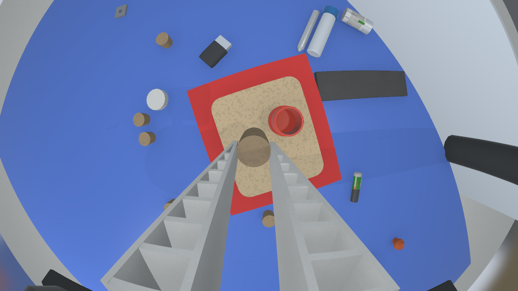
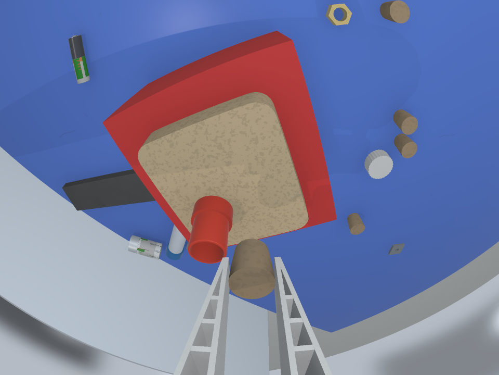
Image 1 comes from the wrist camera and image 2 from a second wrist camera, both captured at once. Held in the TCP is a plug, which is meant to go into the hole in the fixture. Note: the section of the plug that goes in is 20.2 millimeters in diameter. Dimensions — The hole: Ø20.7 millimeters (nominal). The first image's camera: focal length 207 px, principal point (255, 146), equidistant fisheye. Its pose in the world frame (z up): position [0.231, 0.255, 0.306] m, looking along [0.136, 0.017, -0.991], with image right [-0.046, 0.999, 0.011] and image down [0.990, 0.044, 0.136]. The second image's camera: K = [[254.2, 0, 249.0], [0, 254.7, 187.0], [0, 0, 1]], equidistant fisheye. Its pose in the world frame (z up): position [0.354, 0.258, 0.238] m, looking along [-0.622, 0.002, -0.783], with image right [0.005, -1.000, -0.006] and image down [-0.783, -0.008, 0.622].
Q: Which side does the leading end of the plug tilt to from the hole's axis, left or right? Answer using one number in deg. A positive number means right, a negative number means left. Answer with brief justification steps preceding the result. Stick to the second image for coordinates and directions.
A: Leading end at (251, 252)
20 mm back along its center line: (251, 279)
If it were straight, that would be at (251, 285)
The difference has a component of 0.9 px left
At about 2.13 px/mm, that's 0.9 / 2.13 = 0.4 mm
Its tail end leans asin(0.4 / 20) = 1° that way, so its leading end points right
Answer: 1
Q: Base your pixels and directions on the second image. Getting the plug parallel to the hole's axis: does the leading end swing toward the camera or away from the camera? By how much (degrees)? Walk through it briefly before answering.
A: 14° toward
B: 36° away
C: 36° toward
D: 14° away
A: Leading end at (251, 252)
20 mm back along its center line: (251, 279)
If it were straight, that would be at (251, 285)
The difference has a component of 5.1 px toward the camera
At about 1.07 px/mm, that's 5.1 / 1.07 = 4.8 mm
Its tail end leans asin(4.8 / 20) = 14° that way, so its leading end points away from the camera
Answer: A
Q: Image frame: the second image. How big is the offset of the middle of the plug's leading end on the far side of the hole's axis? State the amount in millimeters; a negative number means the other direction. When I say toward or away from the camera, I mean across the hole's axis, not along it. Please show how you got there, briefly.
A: Leading end at (251, 252), hole at (207, 252)
Gap along the axis ≈ 9.6 mm
Pushed straight in, it lands at (251, 238)
Its miss has a component of 18.0 px toward the camera
Scale that way ≈ 1.07 px/mm
Offset = 18.0 / 1.07 = 16.8 mm
Answer: -16.8
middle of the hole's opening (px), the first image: (289, 121)
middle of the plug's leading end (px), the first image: (254, 139)
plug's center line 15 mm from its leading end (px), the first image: (253, 147)
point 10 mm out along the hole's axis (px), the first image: (291, 121)
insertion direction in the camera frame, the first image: [-0.01, -0.14, 0.99]
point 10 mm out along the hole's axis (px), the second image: (205, 266)
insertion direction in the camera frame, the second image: [0.01, -0.62, 0.78]
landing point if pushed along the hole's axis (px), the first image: (254, 138)
